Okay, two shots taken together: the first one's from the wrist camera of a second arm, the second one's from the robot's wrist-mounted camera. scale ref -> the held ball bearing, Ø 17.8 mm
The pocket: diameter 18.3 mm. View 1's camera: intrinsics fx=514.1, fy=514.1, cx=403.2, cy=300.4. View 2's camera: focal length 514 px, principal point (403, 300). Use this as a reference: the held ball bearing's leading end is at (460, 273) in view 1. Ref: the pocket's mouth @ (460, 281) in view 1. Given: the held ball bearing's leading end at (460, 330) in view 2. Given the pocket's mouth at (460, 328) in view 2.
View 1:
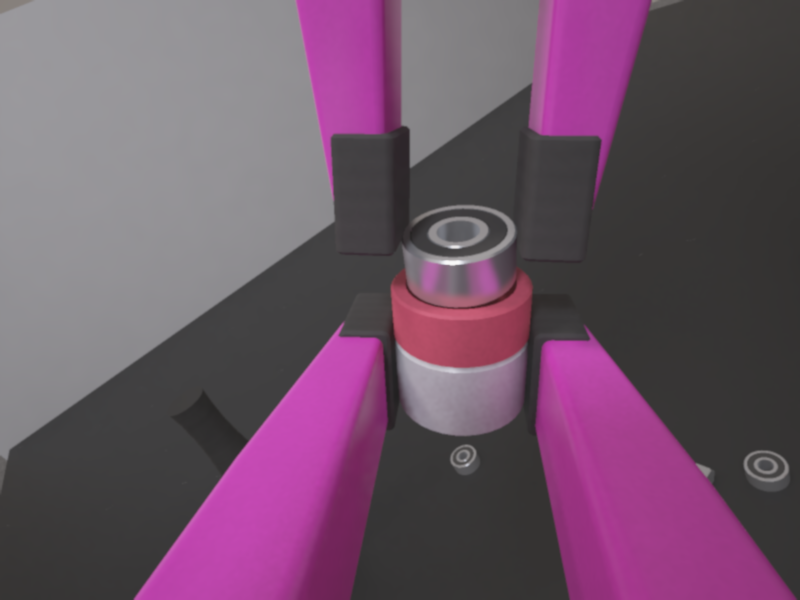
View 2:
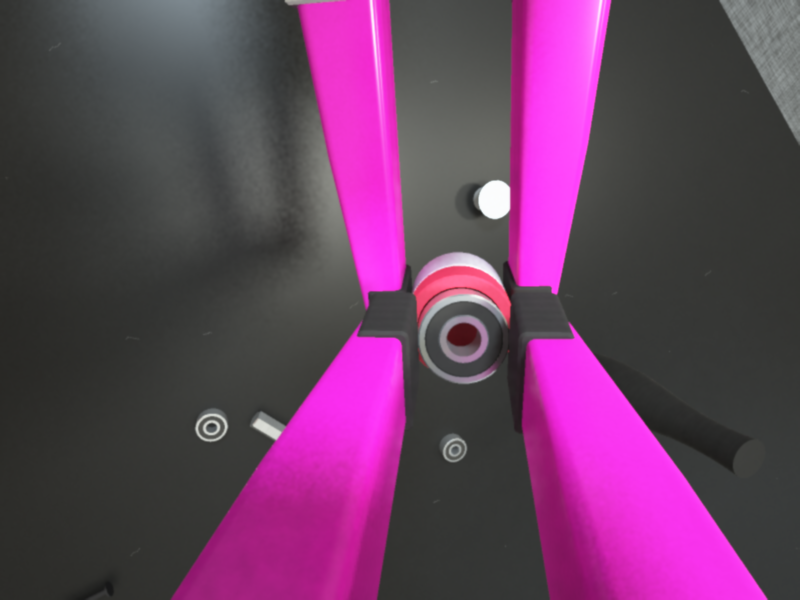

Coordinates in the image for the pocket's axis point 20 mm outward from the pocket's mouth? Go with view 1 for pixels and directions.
(460, 160)
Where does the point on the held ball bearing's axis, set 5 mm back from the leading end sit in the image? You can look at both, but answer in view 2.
(462, 336)
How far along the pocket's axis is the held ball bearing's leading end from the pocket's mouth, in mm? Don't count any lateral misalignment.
1.5 mm
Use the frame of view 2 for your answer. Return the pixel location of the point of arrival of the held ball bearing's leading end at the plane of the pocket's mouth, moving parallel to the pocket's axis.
(460, 328)
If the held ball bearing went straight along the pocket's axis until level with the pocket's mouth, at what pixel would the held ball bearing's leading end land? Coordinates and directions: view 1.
(460, 281)
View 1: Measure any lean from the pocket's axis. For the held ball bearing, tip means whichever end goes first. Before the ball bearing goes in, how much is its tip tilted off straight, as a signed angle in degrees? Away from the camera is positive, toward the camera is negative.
+8°
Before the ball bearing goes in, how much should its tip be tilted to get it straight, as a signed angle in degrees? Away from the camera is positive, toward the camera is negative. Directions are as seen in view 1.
-8°
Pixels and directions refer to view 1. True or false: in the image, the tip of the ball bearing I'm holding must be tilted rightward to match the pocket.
False
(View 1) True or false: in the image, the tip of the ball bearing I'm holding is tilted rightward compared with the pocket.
True
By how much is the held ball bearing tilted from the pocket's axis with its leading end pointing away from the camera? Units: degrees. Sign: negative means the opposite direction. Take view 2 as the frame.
+8
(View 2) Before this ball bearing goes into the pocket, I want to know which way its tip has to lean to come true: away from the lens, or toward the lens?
Toward the lens
